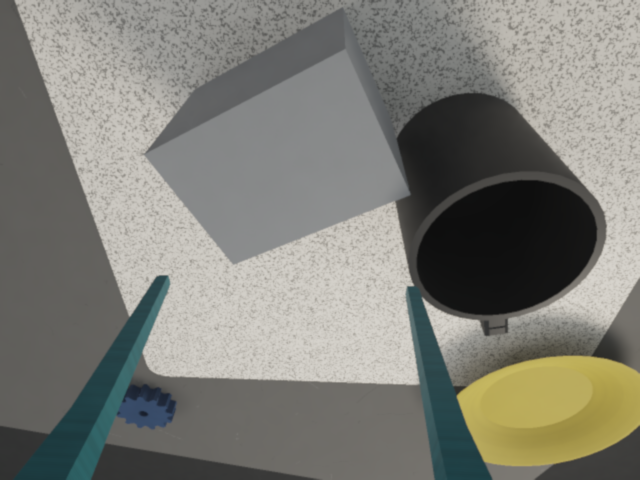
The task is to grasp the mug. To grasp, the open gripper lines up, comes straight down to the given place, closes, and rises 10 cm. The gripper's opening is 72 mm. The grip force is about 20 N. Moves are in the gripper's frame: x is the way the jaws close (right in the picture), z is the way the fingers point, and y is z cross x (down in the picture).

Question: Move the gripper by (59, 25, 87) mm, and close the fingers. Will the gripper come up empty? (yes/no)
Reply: no

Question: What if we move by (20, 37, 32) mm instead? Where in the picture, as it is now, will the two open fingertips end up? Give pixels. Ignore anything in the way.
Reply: (257, 295) and (431, 303)

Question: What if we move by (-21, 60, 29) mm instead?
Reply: (165, 333) and (328, 341)

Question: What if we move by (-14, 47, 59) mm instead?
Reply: (195, 267) and (346, 274)
